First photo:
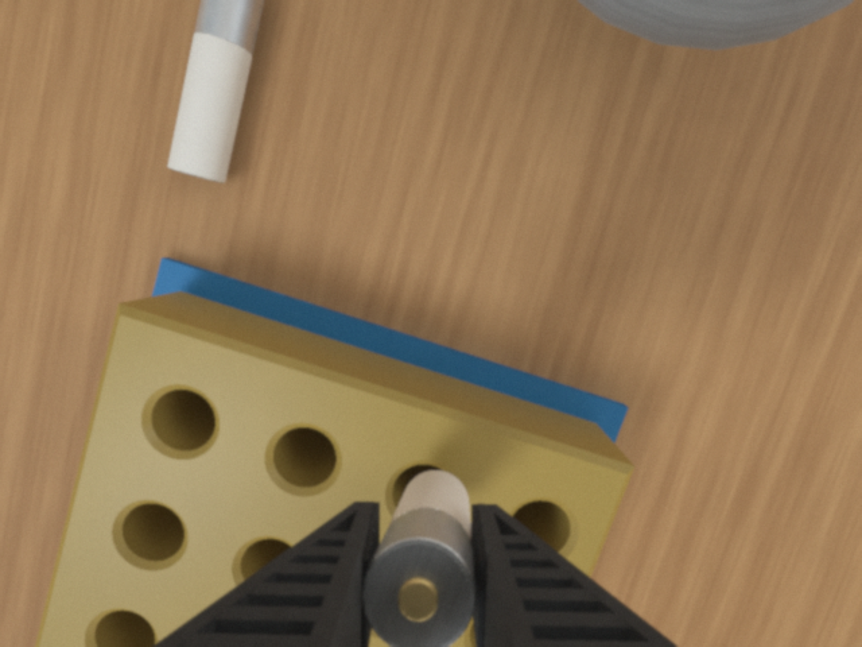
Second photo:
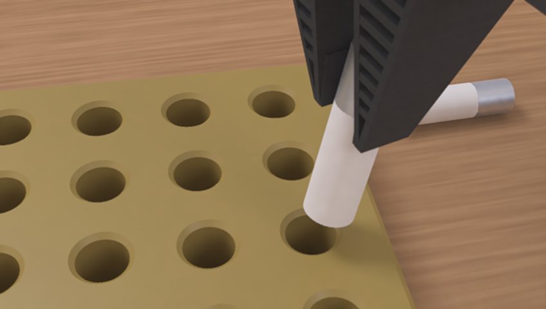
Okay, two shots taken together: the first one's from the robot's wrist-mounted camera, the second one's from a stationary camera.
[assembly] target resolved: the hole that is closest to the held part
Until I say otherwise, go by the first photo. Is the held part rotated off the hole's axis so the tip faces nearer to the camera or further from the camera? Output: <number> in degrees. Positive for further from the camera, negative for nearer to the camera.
+13

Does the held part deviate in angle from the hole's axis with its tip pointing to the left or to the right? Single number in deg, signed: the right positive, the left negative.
+3

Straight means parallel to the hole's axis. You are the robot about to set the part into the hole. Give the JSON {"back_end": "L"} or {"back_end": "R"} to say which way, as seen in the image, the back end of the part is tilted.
{"back_end": "L"}

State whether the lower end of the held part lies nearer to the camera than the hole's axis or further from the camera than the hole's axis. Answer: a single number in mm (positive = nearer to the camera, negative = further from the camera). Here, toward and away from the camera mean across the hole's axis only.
+3.1

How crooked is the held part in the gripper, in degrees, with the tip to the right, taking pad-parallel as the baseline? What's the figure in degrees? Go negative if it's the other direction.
+3

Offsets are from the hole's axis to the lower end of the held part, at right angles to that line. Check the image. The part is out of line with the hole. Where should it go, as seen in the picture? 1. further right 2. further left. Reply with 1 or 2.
2

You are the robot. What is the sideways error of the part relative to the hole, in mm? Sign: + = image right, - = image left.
+2.8 mm
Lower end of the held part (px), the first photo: [435, 503]
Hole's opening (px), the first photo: [423, 496]
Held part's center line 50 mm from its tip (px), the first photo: [418, 596]
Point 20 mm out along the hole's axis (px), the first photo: [421, 542]
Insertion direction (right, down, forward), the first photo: [0.00, -0.15, 0.99]
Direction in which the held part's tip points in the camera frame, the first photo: [0.05, 0.08, 1.00]
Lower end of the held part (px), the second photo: [328, 211]
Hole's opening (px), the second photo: [311, 230]
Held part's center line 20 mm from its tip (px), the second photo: [347, 151]
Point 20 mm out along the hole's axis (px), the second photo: [316, 181]
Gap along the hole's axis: 9.6 mm
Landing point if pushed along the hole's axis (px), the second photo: [325, 233]
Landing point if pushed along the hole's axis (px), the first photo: [435, 484]

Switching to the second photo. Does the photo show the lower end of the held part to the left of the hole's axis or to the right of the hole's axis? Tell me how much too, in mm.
Right, 4.1 mm

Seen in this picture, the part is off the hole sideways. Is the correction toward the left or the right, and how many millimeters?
Toward the left, 4.1 mm
